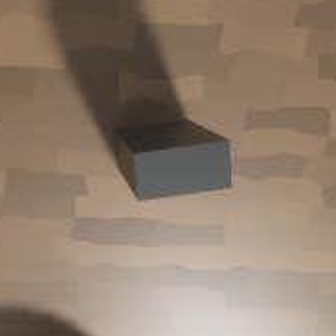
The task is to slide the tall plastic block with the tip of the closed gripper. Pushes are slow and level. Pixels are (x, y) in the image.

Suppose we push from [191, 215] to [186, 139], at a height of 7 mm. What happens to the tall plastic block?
It slides, and turns counterclockwise by about 35° (seen from above).
